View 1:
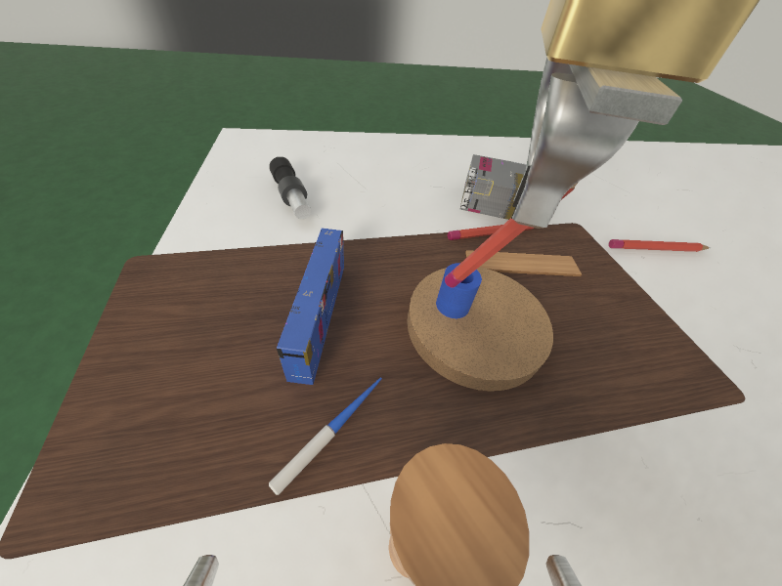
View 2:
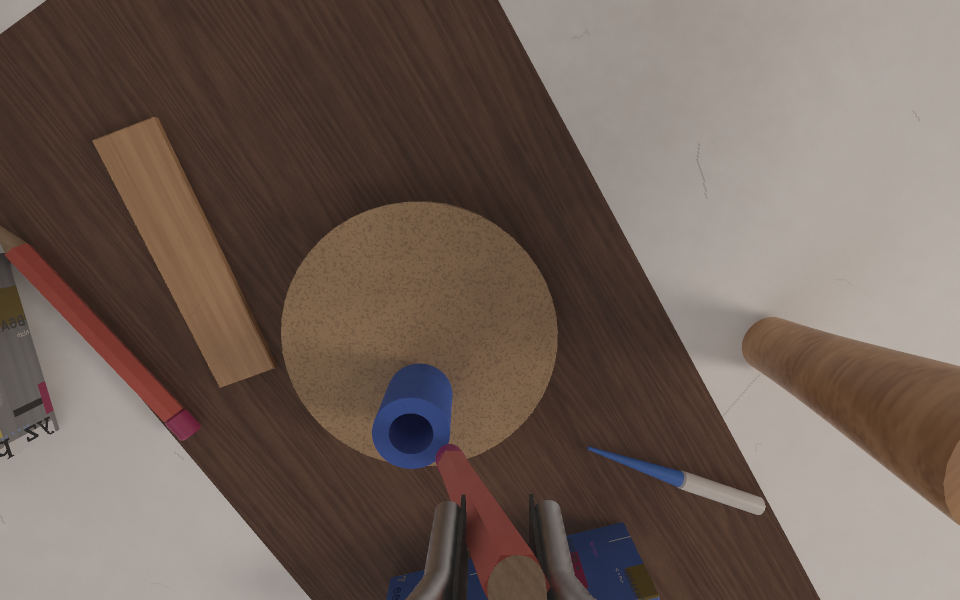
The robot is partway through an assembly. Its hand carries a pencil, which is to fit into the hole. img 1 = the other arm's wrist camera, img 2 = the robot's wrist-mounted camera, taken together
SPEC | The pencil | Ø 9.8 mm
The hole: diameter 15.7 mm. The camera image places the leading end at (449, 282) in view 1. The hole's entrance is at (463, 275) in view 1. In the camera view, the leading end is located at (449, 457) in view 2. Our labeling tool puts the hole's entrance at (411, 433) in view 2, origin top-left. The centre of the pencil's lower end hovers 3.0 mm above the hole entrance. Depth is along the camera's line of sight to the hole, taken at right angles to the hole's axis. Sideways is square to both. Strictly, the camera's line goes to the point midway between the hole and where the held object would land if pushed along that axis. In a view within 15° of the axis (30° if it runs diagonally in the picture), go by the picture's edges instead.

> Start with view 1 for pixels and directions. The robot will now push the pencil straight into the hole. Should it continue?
Not yet. Tilt the pencil's tail end 21° to the left and 7° further from the camera, pivoting on its leading end. Shift the pencil 7.4 mm to the right and 13.6 mm further from the camera. Then slide it straight in.
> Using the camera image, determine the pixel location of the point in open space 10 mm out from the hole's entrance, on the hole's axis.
(466, 266)
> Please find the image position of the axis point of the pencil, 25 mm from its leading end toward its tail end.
(470, 264)
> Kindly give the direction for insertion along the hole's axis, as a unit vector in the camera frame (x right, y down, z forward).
[-0.07, 0.67, 0.74]
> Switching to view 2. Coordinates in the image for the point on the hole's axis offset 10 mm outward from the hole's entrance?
(407, 448)
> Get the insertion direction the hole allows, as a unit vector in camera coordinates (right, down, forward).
[-0.03, -0.22, 0.98]
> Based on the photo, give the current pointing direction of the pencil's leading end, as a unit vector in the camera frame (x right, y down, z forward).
[-0.16, 0.15, 0.98]
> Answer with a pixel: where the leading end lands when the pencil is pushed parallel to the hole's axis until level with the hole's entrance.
(449, 453)
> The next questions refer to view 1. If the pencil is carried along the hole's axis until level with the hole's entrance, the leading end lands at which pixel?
(449, 284)
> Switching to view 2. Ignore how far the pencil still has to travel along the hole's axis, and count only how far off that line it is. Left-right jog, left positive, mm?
14.4 mm
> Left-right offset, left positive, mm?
-14.4 mm
